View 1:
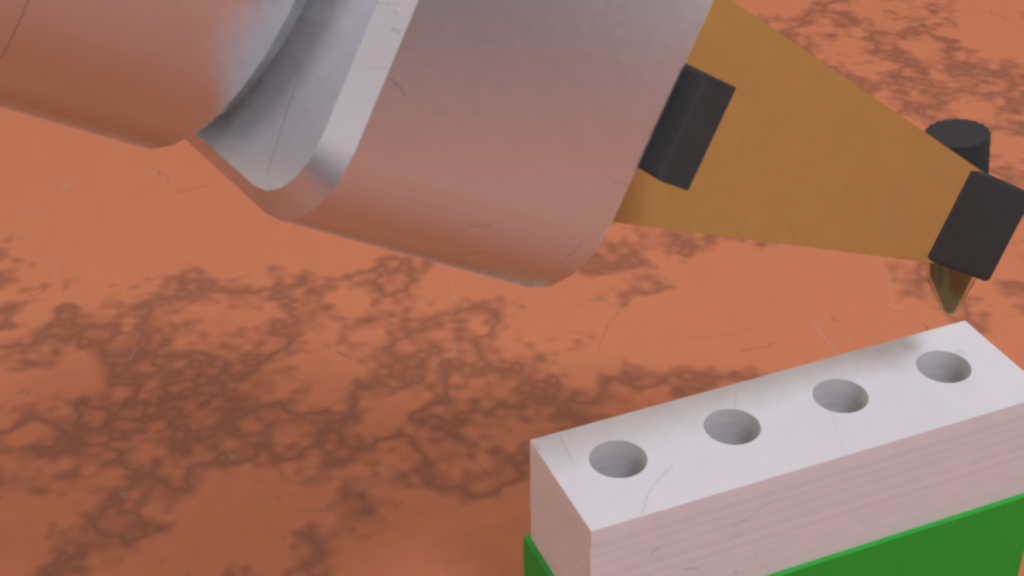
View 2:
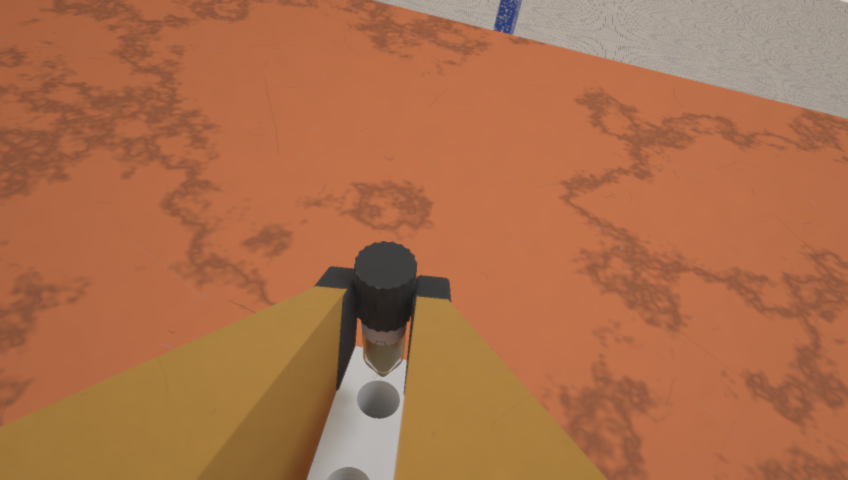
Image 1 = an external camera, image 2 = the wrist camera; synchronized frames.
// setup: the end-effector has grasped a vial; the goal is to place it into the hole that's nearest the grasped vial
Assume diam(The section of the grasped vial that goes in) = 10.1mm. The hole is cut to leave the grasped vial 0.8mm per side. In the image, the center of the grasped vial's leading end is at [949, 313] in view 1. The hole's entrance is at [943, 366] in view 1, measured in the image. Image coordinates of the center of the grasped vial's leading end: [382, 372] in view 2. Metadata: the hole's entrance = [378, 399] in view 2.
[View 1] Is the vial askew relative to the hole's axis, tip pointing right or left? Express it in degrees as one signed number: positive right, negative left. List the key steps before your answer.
Tip at [949, 313]
30 mm back along its center line: [954, 188]
If it were straight, that would be at [971, 189]
The difference has a component of 16.3 px left
At about 5.19 px/mm, that's 16.3 / 5.19 = 3.1 mm
Its tail end leans asin(3.1 / 30) = 6° that way, so its tip points right
=> 6
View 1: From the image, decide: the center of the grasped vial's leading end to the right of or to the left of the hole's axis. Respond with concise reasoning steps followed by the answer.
Tip at [949, 313], hole at [943, 366]
Gap along the axis ≈ 14.2 mm
Pushed straight in, it lands at [940, 367]
Its miss has a component of 3.2 px left
Scale that way ≈ 4.82 px/mm
Offset = 3.2 / 4.82 = 0.7 mm
=> Left
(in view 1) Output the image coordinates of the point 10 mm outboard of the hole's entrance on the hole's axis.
[950, 328]
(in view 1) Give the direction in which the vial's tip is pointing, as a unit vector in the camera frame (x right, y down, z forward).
[0.11, 0.84, 0.53]
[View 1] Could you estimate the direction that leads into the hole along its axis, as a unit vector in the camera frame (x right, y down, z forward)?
[0.01, 0.83, 0.55]
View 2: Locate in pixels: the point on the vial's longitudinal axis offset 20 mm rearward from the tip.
[384, 327]
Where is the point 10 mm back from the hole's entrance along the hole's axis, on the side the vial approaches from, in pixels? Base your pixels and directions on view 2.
[382, 378]
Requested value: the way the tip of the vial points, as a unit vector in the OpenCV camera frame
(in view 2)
[-0.07, 0.68, 0.73]
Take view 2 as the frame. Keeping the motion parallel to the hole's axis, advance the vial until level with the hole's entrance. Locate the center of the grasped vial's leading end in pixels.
[377, 401]
